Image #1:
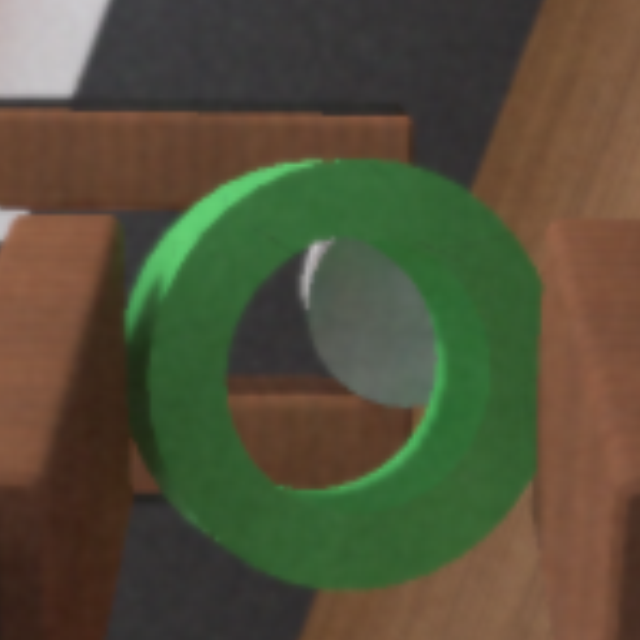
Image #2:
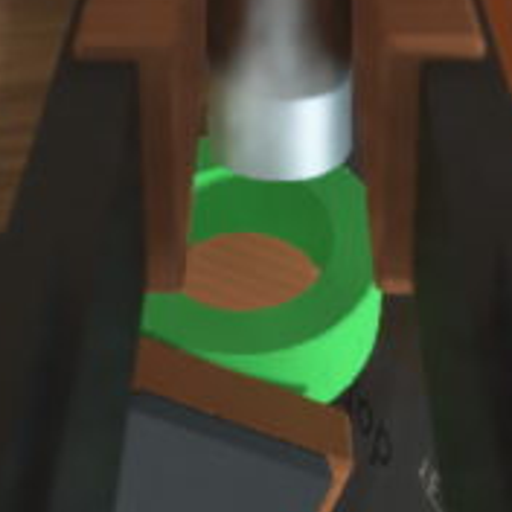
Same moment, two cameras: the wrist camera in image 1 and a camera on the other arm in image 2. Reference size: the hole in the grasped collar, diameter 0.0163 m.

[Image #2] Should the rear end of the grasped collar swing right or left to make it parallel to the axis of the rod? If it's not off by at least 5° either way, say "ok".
ok

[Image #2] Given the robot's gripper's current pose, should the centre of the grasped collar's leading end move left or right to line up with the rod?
right

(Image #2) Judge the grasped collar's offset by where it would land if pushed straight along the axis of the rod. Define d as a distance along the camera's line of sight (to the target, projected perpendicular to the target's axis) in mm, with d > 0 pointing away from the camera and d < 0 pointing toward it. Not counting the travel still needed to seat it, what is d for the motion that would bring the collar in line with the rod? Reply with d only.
6

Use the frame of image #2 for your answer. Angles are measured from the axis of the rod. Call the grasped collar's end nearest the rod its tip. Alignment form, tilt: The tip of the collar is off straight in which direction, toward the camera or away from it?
The tip is off straight by 18° toward the camera.

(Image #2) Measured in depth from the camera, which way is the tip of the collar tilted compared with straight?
Toward the camera
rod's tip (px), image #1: (406, 307)
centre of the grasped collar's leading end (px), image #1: (316, 361)
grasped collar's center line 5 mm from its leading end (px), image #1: (339, 368)
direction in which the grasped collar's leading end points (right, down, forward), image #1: [-0.29, 0.01, 0.96]
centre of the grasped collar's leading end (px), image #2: (242, 233)
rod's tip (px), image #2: (279, 145)
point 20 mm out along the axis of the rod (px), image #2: (279, 337)
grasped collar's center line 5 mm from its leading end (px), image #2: (242, 271)
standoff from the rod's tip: 6 mm
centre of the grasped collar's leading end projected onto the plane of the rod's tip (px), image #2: (242, 176)
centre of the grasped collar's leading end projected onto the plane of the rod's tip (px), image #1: (319, 355)
